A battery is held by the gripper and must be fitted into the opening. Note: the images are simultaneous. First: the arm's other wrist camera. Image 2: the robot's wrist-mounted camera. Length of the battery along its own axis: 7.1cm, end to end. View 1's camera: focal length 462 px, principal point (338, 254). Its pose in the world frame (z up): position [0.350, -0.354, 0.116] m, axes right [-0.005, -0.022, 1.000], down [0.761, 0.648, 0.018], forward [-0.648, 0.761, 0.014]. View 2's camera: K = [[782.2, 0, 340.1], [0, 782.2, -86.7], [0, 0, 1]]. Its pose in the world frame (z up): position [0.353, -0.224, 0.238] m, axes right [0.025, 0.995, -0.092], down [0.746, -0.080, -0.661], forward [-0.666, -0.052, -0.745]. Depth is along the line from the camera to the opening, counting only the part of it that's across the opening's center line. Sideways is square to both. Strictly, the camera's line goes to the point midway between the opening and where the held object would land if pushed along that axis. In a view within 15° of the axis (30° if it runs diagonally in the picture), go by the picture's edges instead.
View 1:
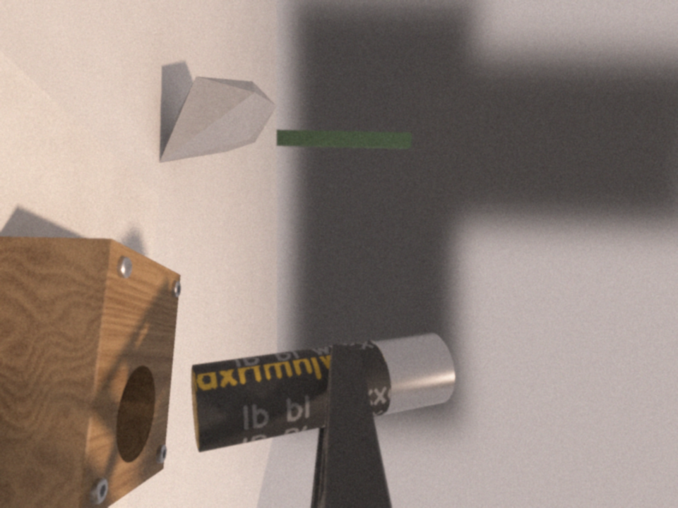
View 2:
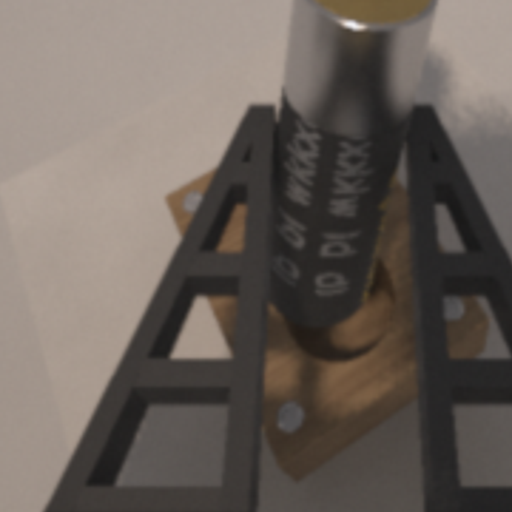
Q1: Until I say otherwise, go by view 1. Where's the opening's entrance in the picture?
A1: (137, 412)

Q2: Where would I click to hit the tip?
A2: (194, 407)

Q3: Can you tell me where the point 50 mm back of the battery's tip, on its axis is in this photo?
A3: (375, 376)

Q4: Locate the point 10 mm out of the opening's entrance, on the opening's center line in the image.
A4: (177, 413)

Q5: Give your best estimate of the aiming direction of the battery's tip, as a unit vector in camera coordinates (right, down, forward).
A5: [-0.93, 0.06, -0.36]

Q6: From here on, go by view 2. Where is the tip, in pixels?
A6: (315, 275)

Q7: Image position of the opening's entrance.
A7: (338, 298)

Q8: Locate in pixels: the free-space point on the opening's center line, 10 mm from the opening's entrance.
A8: (333, 283)

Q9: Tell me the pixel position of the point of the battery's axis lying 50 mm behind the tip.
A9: (349, 82)

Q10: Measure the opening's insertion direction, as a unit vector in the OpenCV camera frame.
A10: [0.09, 0.66, 0.74]

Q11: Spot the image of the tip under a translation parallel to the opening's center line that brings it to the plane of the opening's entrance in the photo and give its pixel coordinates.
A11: (323, 298)

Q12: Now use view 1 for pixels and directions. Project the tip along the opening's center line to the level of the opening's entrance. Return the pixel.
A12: (134, 407)

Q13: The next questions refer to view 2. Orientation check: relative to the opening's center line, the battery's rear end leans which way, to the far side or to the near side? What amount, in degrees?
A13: Far side, 11.9°

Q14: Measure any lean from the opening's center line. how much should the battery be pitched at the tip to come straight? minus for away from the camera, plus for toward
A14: -11.9°

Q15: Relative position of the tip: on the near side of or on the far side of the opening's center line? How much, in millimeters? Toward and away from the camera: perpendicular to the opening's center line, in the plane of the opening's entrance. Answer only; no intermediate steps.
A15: Far side, 1.2 mm

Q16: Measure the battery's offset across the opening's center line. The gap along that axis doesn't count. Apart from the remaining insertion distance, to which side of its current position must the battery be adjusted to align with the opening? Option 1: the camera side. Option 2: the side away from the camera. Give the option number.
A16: 1

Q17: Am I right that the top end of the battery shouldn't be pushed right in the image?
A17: Yes

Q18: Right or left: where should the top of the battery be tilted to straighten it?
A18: left
